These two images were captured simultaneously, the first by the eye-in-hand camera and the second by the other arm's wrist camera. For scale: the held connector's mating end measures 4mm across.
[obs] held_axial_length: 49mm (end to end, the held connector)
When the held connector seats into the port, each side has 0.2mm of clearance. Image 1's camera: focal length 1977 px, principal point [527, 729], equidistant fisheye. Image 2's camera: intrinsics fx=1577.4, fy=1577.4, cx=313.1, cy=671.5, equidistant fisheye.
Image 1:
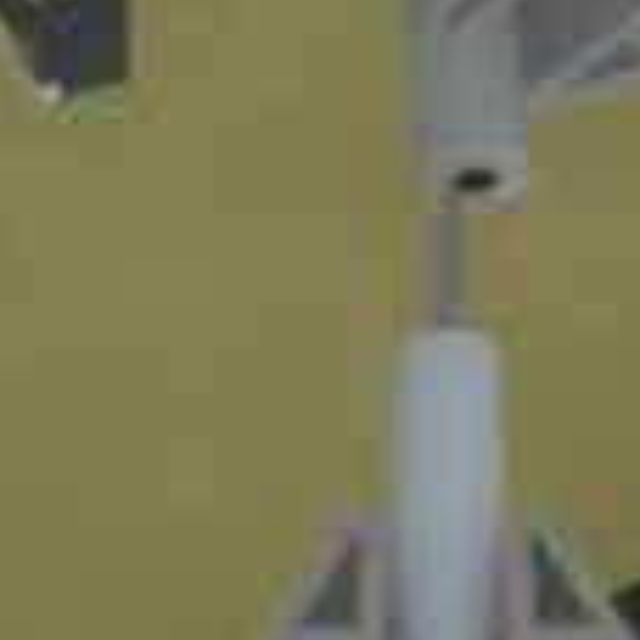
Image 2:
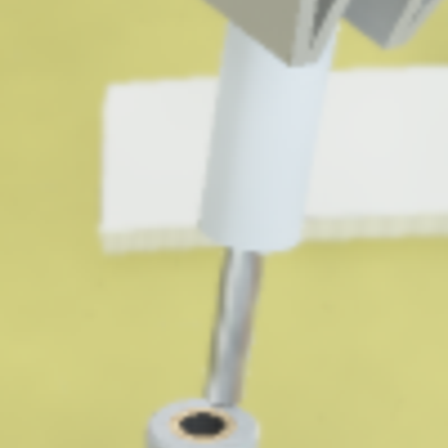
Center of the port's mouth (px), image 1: [475, 180]
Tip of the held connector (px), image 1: [446, 195]
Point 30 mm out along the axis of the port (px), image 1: [502, 473]
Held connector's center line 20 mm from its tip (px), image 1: [446, 379]
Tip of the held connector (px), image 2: [221, 401]
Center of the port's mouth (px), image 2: [202, 425]
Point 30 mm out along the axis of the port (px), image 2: [213, 127]
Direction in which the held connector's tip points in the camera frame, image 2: [-0.16, 0.76, 0.63]
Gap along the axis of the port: 1.4 mm
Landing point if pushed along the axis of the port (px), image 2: [221, 414]
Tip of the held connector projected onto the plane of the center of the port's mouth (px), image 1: [445, 182]
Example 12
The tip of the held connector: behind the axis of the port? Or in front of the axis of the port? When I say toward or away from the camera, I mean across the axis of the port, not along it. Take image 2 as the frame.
Behind
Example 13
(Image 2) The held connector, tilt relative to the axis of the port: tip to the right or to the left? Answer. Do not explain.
Left
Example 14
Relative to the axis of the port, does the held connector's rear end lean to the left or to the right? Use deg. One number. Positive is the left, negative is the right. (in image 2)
-6
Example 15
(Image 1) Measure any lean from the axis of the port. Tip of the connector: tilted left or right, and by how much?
Right by 4°
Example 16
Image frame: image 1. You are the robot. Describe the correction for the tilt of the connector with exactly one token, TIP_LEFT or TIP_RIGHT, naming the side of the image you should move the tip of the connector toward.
TIP_LEFT
